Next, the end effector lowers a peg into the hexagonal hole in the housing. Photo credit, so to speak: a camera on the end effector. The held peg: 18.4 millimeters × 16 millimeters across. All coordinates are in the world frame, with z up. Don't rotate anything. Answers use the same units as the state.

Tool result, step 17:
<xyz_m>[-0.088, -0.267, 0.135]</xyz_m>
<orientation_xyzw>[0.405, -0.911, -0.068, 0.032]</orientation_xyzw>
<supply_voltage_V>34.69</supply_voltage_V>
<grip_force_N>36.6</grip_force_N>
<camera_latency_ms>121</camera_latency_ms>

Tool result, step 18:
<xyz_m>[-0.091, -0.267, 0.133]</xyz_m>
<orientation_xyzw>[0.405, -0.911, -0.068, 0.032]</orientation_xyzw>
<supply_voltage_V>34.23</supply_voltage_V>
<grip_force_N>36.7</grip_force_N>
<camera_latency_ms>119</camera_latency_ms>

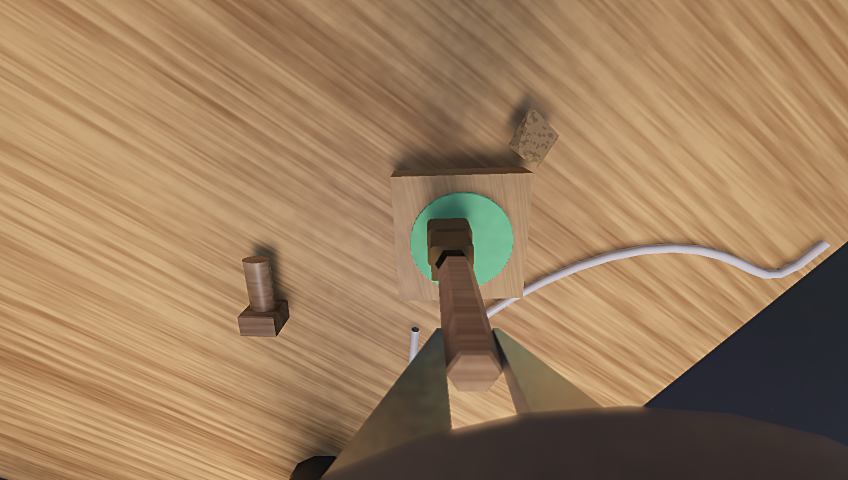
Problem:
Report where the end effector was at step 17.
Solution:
[-0.088, -0.267, 0.135]
